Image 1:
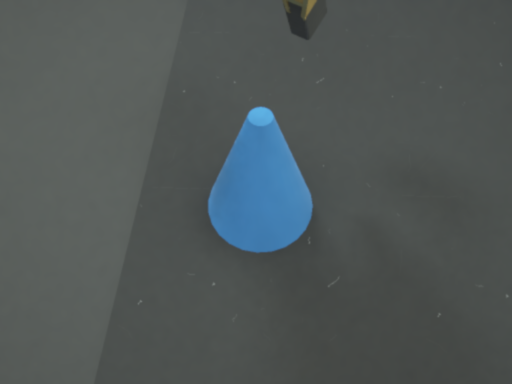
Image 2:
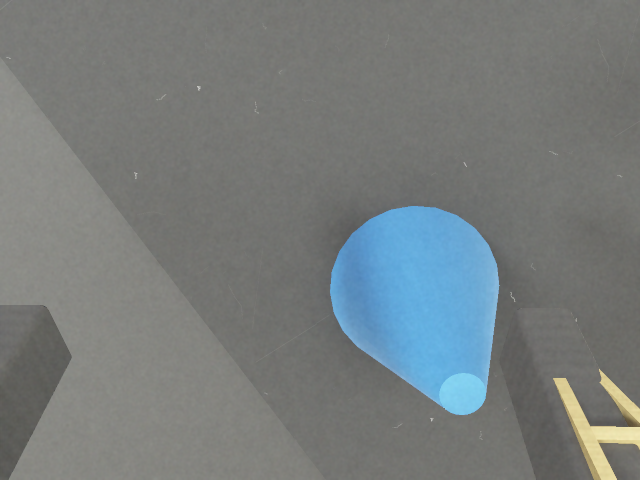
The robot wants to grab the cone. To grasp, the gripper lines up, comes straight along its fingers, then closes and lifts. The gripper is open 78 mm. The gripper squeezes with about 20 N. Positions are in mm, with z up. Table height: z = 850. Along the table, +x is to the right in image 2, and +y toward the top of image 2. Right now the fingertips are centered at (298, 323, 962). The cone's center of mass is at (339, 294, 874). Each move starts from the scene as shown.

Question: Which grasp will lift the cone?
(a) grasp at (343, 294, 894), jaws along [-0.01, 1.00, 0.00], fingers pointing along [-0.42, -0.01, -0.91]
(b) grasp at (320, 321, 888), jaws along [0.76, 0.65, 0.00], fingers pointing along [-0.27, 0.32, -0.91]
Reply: (a)

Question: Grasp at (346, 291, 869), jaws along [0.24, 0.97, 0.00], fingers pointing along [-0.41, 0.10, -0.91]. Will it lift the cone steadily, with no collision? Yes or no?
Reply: Yes

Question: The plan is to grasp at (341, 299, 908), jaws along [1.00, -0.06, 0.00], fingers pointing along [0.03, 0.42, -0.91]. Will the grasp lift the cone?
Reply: Yes.
